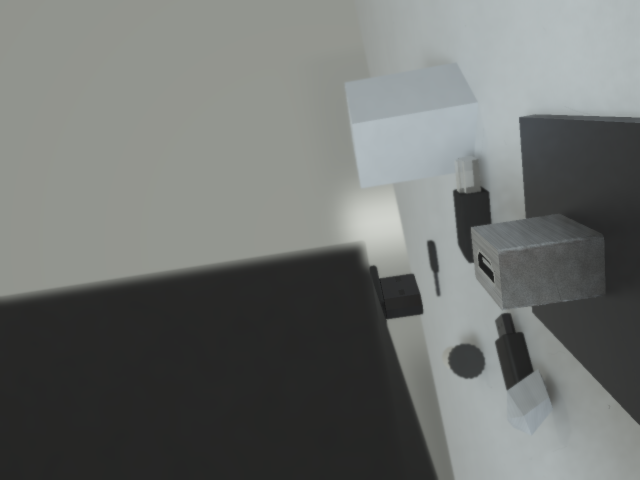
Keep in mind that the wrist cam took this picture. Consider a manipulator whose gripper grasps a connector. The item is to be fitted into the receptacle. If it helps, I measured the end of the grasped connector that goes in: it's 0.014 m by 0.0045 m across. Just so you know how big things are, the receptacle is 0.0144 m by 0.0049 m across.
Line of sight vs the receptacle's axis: 77°
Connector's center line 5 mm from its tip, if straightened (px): x=397, y=293
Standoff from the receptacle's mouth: 19 mm
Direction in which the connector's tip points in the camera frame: [0.98, -0.15, -0.08]
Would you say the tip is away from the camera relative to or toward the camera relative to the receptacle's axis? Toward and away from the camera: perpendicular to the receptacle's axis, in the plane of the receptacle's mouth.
Toward
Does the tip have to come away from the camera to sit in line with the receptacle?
Yes
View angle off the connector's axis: 84°
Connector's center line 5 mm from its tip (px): x=397, y=293
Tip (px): x=417, y=290
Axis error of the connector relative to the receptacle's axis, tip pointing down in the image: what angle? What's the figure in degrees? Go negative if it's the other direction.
0
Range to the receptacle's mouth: 13.9 cm
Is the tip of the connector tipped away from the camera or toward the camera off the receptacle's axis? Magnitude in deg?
0°
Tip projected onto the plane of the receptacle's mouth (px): x=496, y=279
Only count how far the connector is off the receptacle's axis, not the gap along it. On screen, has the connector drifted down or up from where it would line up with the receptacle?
Down
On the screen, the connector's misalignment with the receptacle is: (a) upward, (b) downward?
(b) downward
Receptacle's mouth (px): x=485, y=265
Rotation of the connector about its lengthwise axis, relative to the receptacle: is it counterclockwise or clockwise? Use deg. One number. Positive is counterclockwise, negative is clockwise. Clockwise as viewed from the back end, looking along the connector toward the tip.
-12
